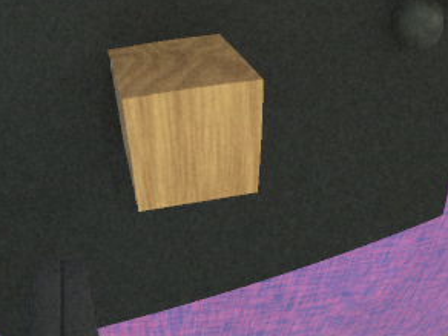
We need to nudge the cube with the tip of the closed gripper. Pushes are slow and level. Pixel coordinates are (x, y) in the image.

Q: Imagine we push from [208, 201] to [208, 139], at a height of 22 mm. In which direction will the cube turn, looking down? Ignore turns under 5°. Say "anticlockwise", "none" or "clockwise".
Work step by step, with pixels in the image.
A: In the image, it goes mostly up.
The center of mass is at [182, 117]. Projected to the push's height, it's at [179, 110].
The push's line passes right of the center of mass.
Pushing up, right of the center of mass, turns it counterclockwise.
Answer: anticlockwise
